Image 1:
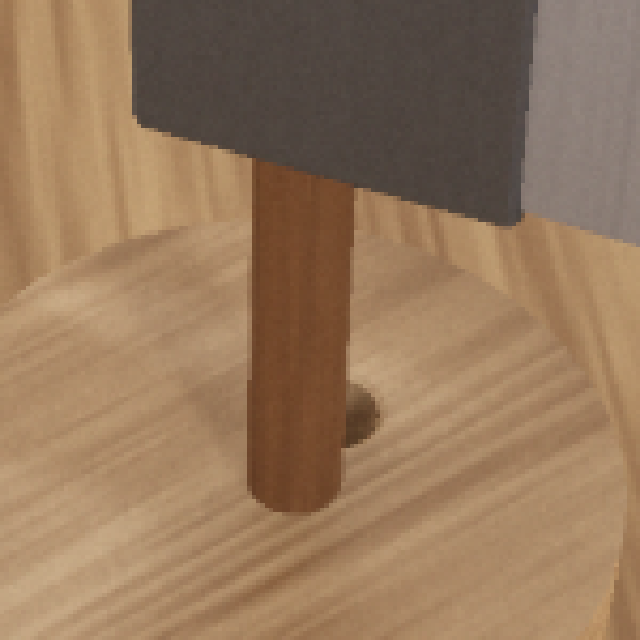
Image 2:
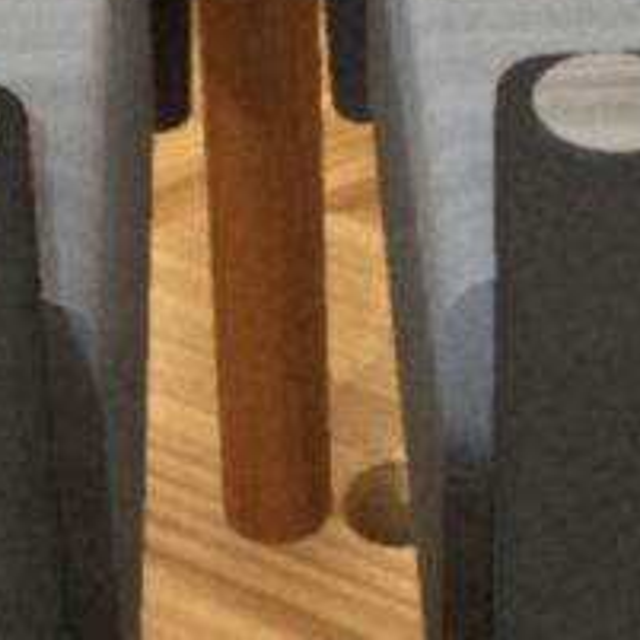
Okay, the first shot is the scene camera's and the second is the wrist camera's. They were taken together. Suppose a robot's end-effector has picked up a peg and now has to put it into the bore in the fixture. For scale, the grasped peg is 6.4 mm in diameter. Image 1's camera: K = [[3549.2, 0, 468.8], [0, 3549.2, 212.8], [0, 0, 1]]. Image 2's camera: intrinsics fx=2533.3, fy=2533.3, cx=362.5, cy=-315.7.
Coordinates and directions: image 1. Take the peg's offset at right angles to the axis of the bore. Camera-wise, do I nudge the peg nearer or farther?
farther
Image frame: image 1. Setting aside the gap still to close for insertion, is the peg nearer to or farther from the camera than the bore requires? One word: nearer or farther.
nearer
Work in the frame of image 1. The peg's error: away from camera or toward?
Toward the camera.
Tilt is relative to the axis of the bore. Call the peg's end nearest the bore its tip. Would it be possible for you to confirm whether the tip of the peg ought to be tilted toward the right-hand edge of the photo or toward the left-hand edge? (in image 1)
It ought to be tilted toward the left-hand edge.
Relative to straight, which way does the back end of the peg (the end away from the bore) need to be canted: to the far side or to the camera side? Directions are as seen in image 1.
Camera side
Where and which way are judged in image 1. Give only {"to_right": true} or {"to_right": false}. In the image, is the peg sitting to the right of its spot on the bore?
{"to_right": false}
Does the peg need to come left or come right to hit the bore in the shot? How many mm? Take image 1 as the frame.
Right, 2.1 mm
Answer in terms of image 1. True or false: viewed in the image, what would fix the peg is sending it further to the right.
True
